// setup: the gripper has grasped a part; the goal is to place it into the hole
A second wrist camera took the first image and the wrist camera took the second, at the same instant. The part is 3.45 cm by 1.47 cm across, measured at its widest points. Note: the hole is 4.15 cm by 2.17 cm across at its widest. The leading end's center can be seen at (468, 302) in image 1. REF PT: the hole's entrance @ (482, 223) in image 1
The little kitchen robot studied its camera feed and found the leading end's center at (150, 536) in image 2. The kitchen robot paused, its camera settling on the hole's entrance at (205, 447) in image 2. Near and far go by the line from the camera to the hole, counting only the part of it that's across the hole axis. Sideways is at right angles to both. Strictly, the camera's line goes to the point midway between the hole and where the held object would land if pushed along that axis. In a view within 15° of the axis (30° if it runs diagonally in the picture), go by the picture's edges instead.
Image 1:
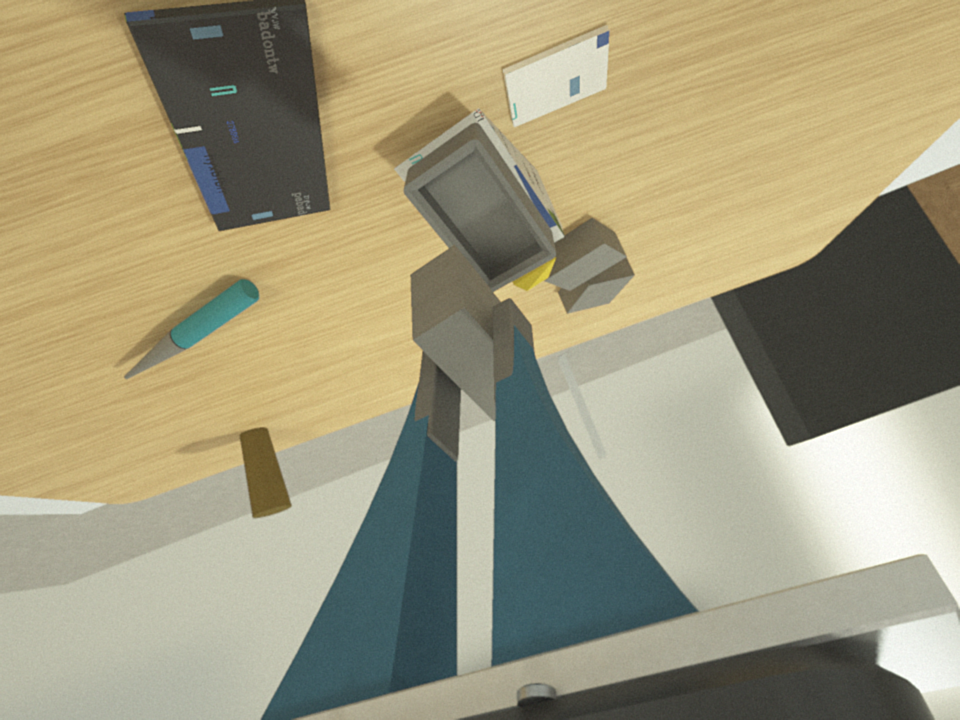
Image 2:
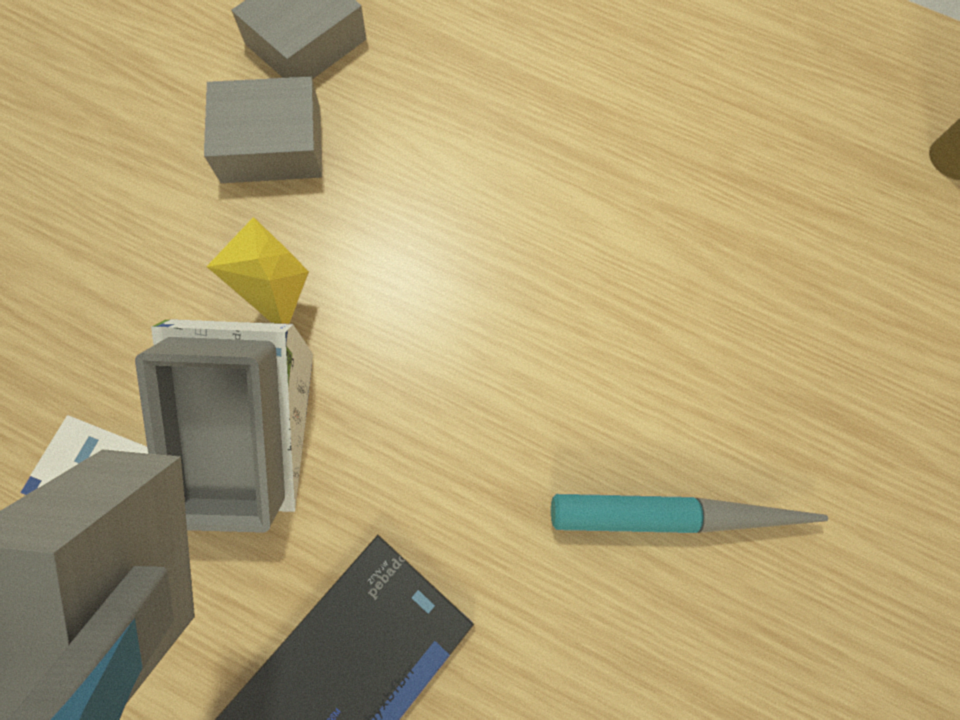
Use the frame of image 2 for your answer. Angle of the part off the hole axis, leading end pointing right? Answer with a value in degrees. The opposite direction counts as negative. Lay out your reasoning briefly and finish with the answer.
Leading end at (150, 536)
20 mm back along its center line: (72, 607)
If it were straight, that would be at (86, 612)
The difference has a component of 14.4 px left
At about 6.66 px/mm, that's 14.4 / 6.66 = 2.2 mm
Its tail end leans asin(2.2 / 20) = 6° that way, so its leading end points right
Answer: 6
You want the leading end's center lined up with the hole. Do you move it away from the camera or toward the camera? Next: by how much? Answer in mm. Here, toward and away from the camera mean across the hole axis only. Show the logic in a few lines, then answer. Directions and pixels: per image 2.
Image 2: leading end at (150, 536), hole at (205, 447)
Image 1: leading end at (468, 302), hole at (482, 223)
Let g be the gap along the axis, d the offset away from image 2's camera, and s the offset to the right in image 2
s ≈ 3.5 mm
In image 2 it looks 18.3 mm out along the axis: 0.57 g + 0.82 d - 0.02 s = 18.3
In image 1 it looks 21.5 mm out along the axis: 0.47 g - 0.88 d - 0.09 s = 21.5
Solving: g = 38.4 mm, d = -4.3 mm
Answer: 4.3 mm away
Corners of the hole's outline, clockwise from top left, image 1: (416, 192), (473, 153), (543, 253), (490, 283)
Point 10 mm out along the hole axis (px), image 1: (482, 239)
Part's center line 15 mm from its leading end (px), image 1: (474, 333)
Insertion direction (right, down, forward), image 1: [0.01, -0.66, 0.75]
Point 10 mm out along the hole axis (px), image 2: (188, 467)
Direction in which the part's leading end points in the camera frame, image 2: [0.08, -0.28, 0.96]
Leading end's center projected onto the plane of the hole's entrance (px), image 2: (227, 444)
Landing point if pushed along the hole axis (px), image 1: (470, 234)
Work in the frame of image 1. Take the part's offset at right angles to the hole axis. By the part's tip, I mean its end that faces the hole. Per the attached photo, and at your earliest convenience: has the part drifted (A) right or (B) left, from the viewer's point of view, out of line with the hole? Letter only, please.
B
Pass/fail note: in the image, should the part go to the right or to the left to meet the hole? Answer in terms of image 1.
To the right
